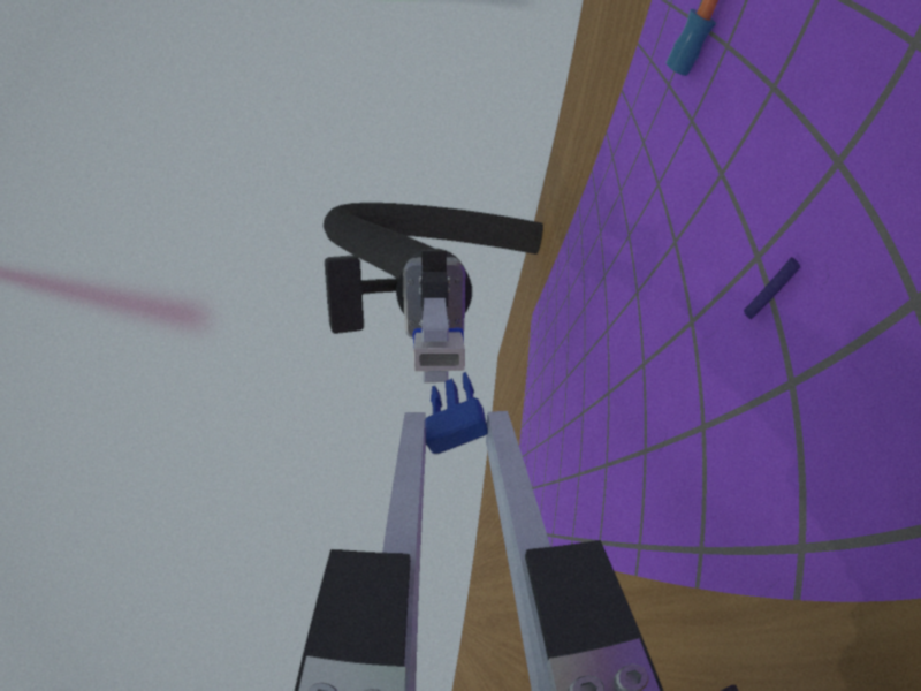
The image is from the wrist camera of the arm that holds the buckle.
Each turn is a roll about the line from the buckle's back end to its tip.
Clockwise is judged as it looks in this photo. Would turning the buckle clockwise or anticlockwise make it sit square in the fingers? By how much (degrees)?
clockwise, 25.4°

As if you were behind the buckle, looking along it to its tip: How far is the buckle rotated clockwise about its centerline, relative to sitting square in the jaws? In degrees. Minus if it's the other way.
-25.4
